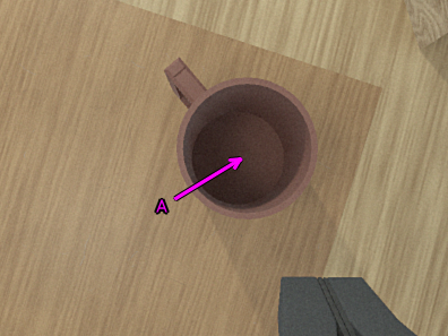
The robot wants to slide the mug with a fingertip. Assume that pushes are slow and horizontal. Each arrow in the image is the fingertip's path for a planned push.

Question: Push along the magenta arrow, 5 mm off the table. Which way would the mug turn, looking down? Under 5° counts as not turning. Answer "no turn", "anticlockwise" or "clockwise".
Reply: anticlockwise
